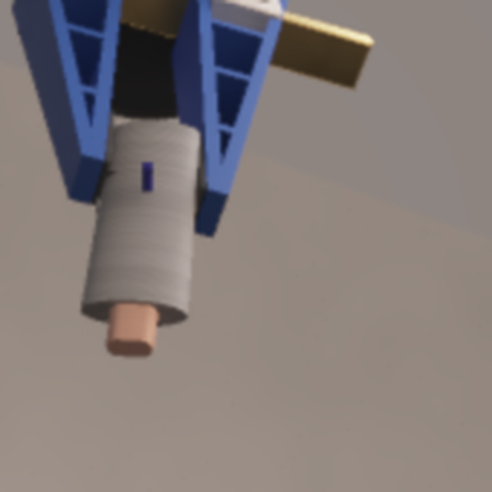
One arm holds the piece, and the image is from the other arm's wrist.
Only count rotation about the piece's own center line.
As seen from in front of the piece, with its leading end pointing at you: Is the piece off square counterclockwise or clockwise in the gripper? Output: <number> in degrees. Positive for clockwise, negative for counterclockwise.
-16
